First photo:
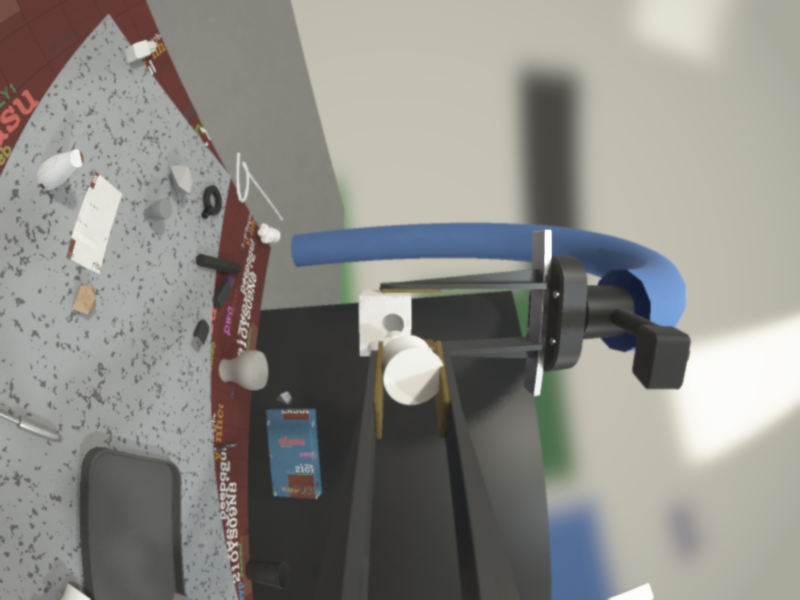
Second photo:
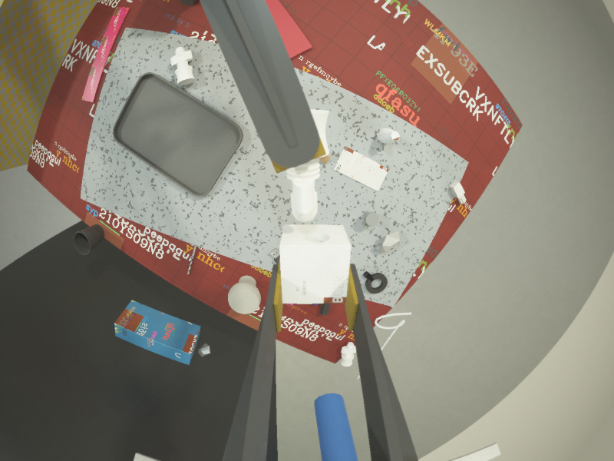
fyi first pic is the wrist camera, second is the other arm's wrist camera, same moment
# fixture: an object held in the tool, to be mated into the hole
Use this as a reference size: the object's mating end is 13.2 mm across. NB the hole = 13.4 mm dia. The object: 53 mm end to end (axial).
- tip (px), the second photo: (304,217)
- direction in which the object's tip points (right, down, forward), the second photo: [0.03, 0.86, 0.51]
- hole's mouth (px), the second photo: (317,237)
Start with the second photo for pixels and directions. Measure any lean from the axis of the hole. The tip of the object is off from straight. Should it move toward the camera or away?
toward
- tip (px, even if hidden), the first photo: (393,340)
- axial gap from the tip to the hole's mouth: 11.7 mm
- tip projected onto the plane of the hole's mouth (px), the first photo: (394,336)
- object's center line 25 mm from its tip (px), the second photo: (303,171)
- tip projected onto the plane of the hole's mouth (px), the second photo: (304,238)
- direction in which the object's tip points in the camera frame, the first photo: [-0.17, -0.16, 0.97]
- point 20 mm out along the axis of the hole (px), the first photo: (392,332)
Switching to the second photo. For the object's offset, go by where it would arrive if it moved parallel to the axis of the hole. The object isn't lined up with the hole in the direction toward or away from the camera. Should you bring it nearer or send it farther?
Farther
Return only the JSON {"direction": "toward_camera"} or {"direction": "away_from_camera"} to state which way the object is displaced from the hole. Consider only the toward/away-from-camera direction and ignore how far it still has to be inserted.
{"direction": "toward_camera"}
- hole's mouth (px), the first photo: (392,324)
